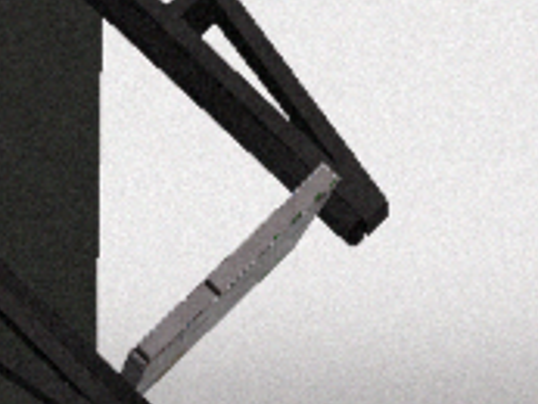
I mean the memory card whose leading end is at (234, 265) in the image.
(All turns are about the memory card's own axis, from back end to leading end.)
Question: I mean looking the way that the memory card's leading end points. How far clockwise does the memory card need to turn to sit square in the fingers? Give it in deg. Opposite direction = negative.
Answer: 0

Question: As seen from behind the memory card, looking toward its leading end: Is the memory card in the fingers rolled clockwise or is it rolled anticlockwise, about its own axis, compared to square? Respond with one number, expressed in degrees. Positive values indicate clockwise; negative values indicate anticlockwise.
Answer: 0

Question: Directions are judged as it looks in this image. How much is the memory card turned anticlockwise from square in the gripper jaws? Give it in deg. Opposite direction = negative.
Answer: 0
